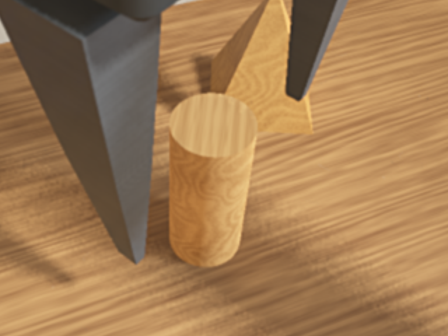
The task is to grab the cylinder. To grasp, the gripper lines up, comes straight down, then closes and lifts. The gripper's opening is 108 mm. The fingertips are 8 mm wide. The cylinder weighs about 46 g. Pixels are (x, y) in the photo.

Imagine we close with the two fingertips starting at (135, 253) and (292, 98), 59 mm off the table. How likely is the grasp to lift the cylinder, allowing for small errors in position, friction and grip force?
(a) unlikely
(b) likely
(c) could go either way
b
